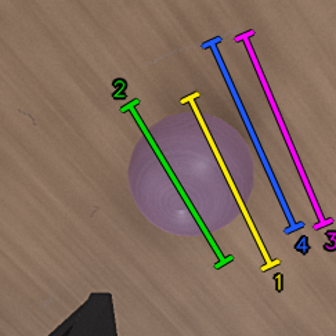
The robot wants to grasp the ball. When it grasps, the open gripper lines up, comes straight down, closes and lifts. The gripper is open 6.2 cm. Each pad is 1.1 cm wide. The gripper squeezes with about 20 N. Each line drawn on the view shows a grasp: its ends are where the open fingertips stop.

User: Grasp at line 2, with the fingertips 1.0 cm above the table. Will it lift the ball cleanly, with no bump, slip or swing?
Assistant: Yes.
